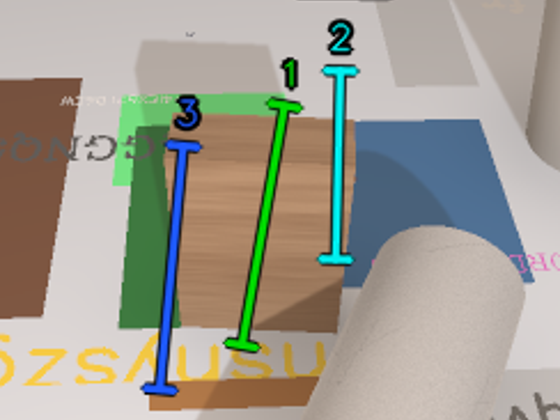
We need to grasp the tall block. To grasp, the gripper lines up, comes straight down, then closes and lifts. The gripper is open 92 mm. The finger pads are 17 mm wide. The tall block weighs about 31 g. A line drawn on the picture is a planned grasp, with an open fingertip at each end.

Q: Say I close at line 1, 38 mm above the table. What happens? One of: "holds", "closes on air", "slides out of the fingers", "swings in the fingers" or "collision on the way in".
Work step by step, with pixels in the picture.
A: Open fingertips: (241, 345) and (284, 105)
Way in: clear.
The fingers overlap it by 25 mm from their tips.
Width at the pads: 18 mm
Once gripped, the pads press on it head-on.
Weight: about 31 g
Center of mass: (261, 230), 1 mm horizontally from the middle of where it's gripped
The pads can hold that.
Answer: holds
